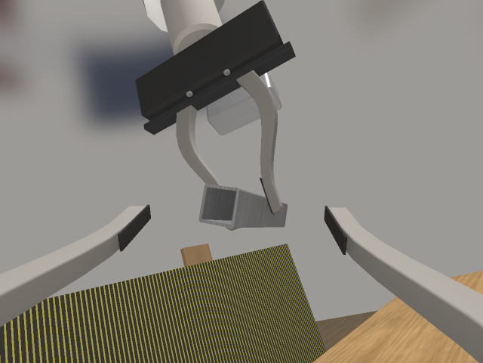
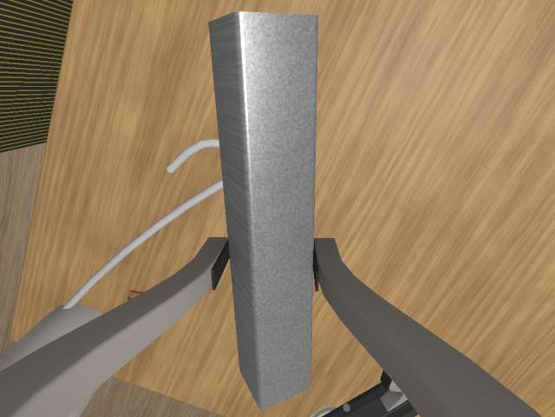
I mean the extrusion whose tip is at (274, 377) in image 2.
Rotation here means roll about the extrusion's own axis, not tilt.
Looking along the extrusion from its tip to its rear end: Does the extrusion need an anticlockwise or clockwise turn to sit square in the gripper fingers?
Anticlockwise
